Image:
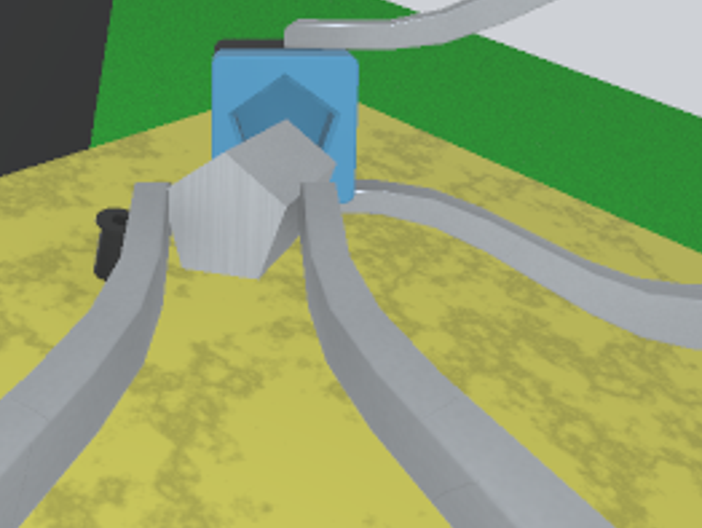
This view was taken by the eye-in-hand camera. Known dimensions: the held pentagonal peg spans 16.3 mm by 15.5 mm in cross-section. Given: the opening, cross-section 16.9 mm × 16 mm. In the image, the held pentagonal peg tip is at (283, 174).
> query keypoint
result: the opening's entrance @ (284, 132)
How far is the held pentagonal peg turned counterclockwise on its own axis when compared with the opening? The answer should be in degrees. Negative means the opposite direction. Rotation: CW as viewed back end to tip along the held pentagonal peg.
-2

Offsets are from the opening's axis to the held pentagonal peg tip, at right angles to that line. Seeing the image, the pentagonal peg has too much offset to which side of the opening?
The left

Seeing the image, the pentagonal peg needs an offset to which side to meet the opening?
The right

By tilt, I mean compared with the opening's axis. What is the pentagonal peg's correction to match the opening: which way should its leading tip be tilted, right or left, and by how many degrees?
Left, 18 degrees

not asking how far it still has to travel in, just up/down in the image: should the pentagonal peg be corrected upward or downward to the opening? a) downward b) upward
b

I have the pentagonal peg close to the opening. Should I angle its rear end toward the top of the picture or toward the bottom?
Bottom

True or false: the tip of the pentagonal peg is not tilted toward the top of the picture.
True

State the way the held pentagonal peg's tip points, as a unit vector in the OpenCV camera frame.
[0.31, -0.17, 0.94]

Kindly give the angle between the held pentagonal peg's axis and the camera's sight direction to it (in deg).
19

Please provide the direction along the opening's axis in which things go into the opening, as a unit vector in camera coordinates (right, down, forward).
[0.00, -0.23, 0.97]

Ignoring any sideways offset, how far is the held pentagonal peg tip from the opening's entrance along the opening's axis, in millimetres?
Hard to tell when looking along the axis: roughly 2 to 18 mm. A look from the side would settle it.

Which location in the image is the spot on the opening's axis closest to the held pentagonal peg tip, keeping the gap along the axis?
(289, 152)

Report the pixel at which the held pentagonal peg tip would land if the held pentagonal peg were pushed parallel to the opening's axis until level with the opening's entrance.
(279, 151)

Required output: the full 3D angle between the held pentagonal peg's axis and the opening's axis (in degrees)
19
